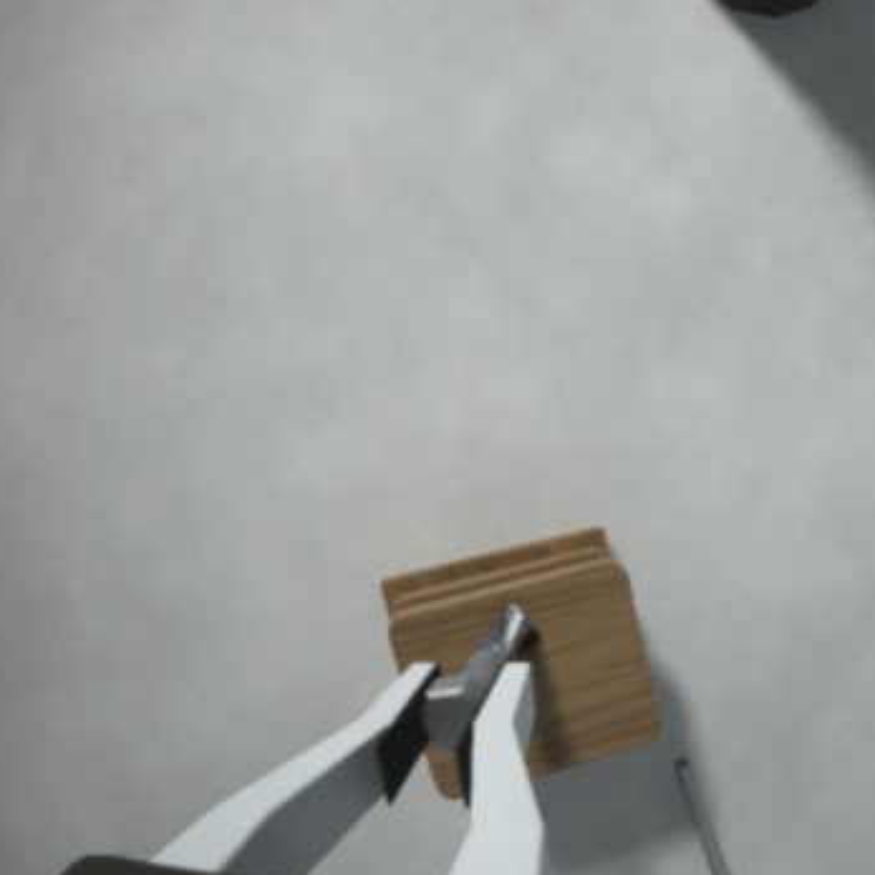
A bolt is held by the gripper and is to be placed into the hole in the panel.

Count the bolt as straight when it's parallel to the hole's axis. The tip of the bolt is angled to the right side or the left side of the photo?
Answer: It is angled to the right side.
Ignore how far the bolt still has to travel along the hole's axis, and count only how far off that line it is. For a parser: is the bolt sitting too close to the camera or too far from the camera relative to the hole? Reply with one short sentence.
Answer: It is too close to the camera.
